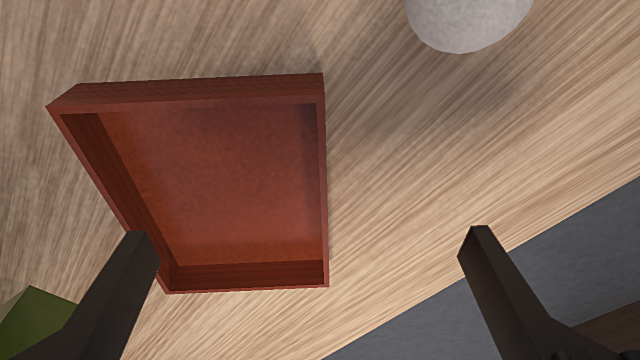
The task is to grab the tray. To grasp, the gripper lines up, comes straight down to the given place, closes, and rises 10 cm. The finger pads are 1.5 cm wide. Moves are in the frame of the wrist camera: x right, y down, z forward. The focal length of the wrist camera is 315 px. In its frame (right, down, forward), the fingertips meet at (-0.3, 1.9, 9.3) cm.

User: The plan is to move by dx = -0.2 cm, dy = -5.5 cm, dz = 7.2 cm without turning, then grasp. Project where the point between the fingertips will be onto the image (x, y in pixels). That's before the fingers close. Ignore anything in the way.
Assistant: (311, 112)

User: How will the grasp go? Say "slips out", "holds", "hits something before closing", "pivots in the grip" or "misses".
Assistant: holds

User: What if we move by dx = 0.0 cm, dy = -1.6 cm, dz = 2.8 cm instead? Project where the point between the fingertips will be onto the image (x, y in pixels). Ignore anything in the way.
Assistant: (313, 187)

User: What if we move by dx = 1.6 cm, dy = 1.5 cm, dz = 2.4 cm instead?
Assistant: (355, 271)

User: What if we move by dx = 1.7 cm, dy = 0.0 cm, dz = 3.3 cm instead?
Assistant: (356, 227)

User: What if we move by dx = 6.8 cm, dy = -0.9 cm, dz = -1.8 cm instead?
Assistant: (594, 222)

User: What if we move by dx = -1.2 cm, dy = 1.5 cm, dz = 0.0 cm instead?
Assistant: (269, 294)

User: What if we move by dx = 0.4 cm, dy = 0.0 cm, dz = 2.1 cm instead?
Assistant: (323, 232)

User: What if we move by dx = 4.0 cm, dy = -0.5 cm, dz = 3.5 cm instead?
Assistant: (413, 215)

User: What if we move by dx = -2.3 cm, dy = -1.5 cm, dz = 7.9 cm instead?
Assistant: (272, 188)
